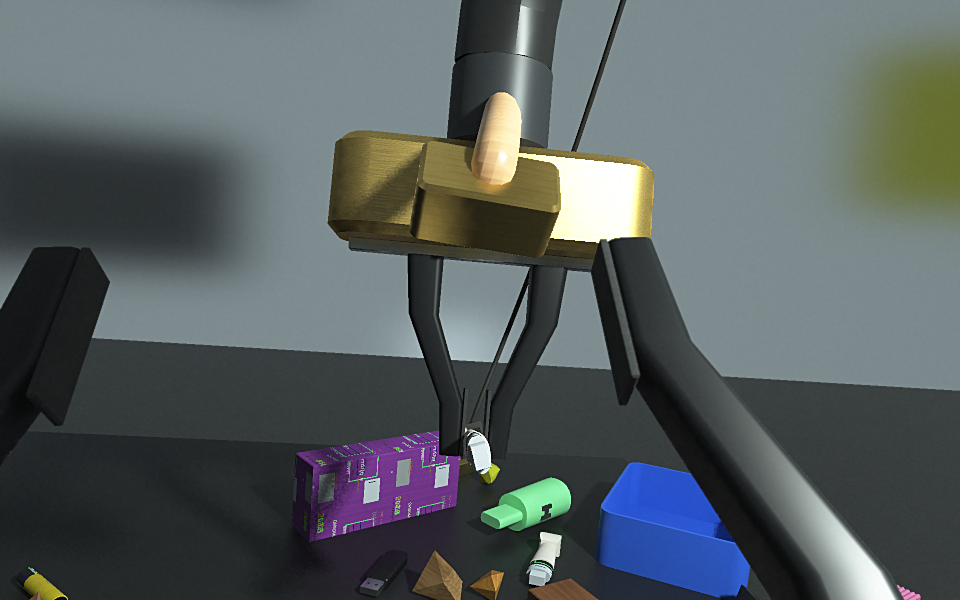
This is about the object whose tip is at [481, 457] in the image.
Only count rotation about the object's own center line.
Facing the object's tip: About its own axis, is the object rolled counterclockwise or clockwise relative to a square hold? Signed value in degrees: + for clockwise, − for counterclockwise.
-18
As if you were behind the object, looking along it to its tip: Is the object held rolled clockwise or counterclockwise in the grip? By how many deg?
Clockwise, 18°
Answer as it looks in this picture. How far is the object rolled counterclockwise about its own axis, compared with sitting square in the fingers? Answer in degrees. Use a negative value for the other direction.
18
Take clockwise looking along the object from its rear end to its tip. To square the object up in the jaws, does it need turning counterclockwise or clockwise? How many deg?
Counterclockwise, 18°
